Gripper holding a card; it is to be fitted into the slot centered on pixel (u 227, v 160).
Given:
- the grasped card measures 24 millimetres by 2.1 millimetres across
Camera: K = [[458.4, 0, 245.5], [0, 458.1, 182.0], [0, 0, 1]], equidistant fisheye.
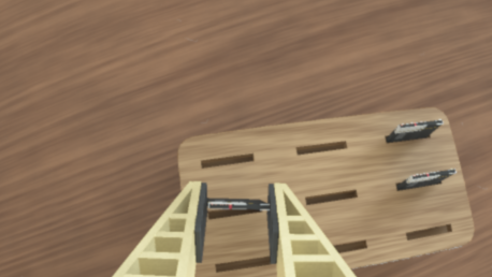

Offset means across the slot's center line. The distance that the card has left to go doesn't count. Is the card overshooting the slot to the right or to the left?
right
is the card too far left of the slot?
no
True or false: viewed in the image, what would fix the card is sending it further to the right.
False
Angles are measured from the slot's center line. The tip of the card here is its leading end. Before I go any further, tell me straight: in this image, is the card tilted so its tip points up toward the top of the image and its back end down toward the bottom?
Yes
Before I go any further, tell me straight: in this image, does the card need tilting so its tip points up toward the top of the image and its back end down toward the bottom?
No
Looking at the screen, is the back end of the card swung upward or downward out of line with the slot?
downward
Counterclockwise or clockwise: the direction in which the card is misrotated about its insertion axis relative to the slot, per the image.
clockwise
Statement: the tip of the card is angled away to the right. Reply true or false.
false
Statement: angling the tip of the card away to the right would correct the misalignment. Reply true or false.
true
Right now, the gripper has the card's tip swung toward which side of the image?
Left
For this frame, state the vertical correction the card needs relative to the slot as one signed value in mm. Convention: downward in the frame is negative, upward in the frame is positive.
+21.6 mm
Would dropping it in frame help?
No
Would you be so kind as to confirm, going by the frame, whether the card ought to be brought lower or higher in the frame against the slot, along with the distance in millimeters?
Higher, 21.6 mm
